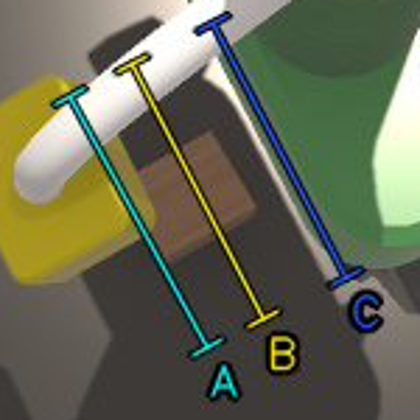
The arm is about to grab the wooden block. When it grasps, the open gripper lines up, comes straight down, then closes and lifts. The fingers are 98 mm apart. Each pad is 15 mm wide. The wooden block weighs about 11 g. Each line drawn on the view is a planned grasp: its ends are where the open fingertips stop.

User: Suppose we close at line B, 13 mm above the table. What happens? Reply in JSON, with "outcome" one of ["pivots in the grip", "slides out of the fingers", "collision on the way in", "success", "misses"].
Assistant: {"outcome": "success"}
